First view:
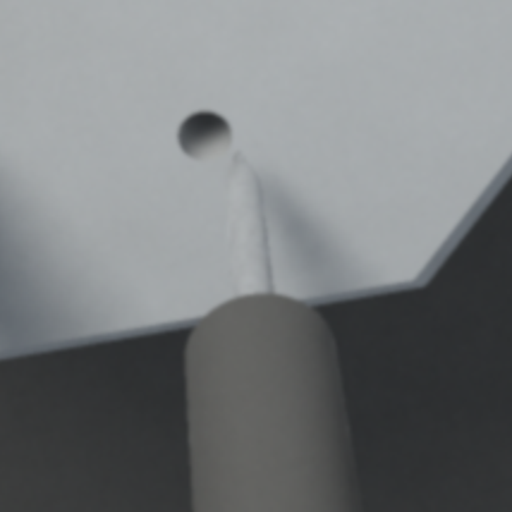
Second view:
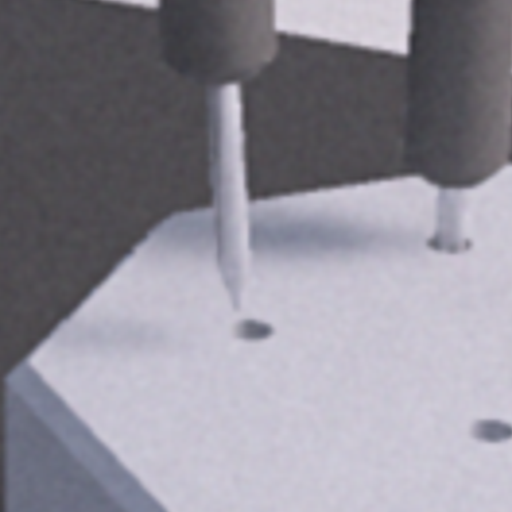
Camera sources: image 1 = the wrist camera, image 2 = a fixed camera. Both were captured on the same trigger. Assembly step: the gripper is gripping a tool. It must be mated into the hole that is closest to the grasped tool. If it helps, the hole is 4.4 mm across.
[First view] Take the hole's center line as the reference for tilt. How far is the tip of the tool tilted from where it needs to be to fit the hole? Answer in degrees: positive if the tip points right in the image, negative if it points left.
-3°
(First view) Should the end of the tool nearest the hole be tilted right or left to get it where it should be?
right
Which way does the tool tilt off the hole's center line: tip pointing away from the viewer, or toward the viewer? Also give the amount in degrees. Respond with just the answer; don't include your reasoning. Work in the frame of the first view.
toward, 4 degrees
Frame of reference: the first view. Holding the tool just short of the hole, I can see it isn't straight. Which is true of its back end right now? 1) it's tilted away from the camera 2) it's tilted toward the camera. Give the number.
1
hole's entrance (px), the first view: (205, 136)
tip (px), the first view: (238, 153)
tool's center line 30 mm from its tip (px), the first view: (266, 406)
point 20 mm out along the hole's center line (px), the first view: (201, 270)
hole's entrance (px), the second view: (250, 330)
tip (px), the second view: (237, 310)
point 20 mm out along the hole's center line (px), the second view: (257, 125)
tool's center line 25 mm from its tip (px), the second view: (219, 51)
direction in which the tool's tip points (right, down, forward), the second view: [0.06, 0.87, 0.49]
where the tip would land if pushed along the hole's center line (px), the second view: (236, 340)
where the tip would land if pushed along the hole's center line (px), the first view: (238, 135)
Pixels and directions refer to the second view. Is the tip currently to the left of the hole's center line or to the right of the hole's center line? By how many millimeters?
left, 1 mm
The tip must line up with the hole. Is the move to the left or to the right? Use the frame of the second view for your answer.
right
